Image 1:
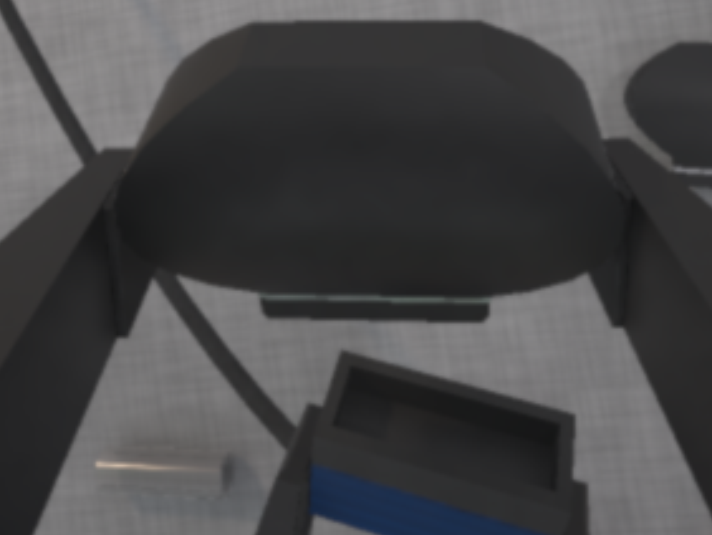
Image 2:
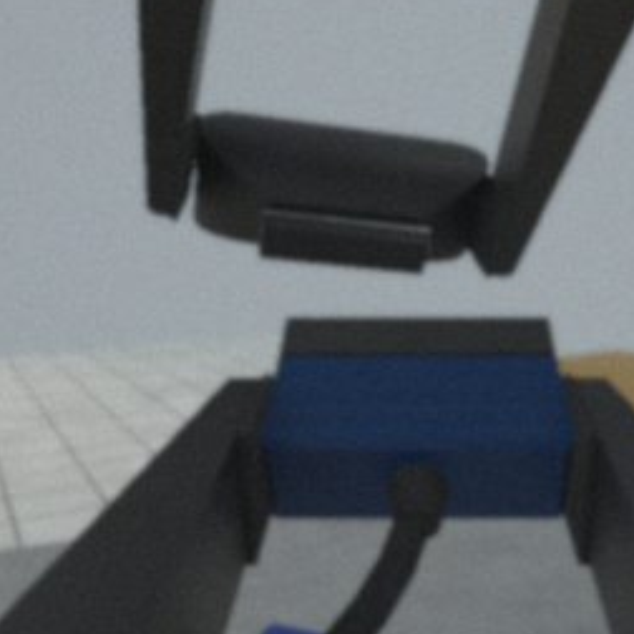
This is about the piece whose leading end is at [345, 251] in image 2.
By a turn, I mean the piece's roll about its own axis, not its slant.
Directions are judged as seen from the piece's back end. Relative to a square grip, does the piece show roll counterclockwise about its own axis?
No

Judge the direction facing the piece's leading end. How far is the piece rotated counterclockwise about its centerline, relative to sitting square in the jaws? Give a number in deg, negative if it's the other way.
+4

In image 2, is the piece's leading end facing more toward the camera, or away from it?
Toward

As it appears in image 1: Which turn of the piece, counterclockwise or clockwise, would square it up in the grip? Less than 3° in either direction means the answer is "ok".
Counterclockwise
